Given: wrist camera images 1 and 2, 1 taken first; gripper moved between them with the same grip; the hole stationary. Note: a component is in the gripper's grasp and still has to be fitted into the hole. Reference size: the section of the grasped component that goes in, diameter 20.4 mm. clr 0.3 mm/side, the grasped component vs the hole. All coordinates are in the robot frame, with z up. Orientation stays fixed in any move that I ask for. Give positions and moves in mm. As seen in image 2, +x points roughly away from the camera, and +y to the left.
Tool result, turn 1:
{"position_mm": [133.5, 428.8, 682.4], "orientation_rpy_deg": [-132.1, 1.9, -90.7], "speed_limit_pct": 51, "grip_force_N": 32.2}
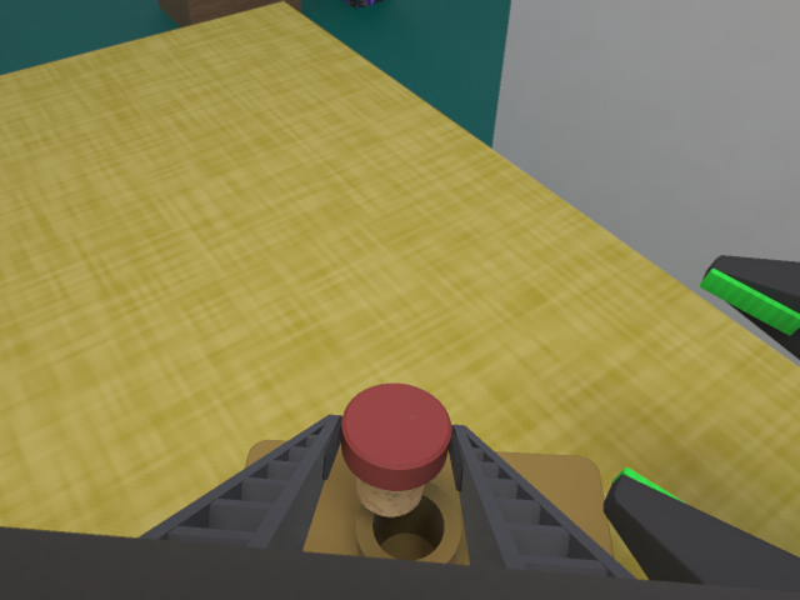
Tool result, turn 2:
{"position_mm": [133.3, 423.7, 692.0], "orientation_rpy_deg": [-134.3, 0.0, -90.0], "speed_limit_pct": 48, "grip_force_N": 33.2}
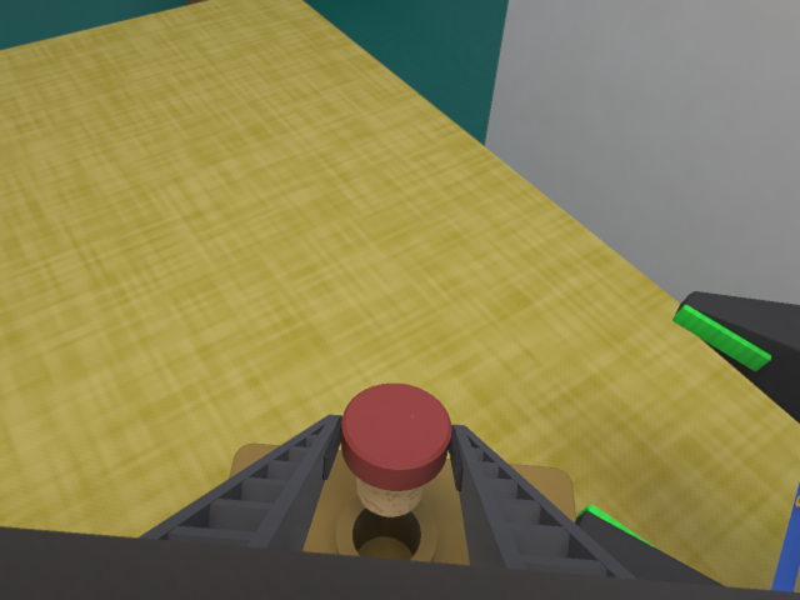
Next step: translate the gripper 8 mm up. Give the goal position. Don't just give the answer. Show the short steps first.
Now at [133.3, 423.7, 692.0]
Move by [0.0, 0.0, 8.0]
x: 133.3 + 0.0 = 133.3
y: 423.7 + 0.0 = 423.7
z: 692.0 + 8.0 = 700.0
So: [133.3, 423.7, 700.0]

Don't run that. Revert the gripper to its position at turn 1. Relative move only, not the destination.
[0.2, 5.1, -9.6]

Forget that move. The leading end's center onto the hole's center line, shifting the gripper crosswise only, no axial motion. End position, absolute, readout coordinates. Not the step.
[128.8, 423.6, 692.0]
